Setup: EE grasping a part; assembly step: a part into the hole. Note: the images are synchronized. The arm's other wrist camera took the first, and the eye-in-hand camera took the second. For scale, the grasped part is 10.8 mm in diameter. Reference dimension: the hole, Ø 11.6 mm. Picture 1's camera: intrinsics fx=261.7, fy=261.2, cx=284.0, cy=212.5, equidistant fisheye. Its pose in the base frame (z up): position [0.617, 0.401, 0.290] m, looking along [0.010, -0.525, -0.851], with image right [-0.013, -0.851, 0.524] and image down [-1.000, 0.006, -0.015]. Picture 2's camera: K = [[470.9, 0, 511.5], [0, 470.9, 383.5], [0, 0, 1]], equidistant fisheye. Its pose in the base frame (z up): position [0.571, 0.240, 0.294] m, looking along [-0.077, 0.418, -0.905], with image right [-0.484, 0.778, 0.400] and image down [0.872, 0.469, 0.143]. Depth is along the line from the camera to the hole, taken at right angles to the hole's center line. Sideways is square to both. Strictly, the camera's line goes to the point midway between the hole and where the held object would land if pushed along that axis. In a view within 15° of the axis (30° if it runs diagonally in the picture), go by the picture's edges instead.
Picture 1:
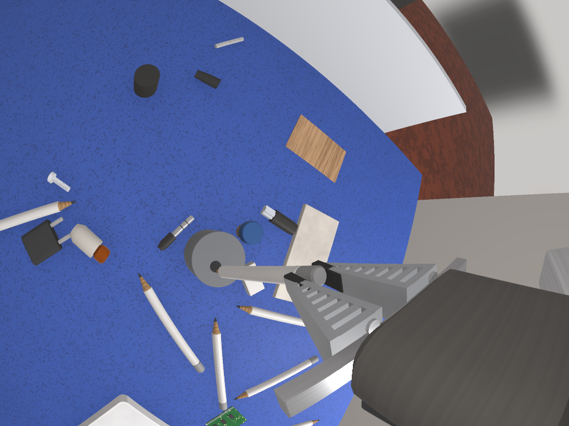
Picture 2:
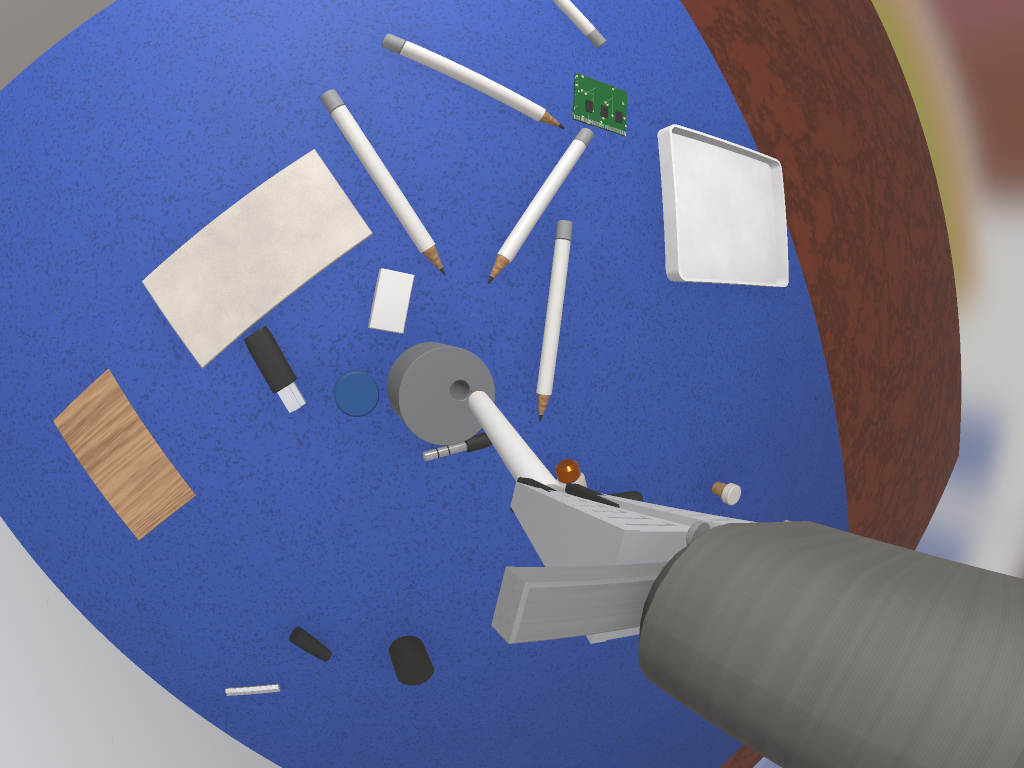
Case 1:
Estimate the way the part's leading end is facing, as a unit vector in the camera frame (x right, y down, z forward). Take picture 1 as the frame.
[-0.58, 0.17, 0.80]
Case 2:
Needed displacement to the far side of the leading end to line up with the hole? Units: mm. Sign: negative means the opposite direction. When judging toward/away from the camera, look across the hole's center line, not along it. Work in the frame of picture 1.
0.7
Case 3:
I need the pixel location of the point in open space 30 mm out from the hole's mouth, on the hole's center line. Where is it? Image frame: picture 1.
(225, 272)
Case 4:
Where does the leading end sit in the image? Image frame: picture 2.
(471, 391)
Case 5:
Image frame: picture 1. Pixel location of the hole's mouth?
(215, 266)
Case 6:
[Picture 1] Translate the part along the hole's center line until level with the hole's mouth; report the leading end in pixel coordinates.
(213, 269)
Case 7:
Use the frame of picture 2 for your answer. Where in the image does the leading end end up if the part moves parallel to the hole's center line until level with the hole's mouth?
(466, 388)
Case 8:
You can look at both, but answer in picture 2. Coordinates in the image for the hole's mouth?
(460, 390)
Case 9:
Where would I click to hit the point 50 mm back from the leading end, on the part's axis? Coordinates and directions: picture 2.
(491, 419)
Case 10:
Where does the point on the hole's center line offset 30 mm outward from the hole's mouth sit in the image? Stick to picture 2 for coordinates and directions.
(477, 399)
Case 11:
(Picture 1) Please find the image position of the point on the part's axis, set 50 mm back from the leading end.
(238, 272)
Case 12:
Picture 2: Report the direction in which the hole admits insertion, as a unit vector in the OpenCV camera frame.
[-0.40, -0.14, 0.91]
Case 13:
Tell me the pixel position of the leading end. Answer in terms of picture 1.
(215, 271)
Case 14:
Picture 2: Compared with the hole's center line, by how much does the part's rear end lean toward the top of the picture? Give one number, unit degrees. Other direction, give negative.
-9
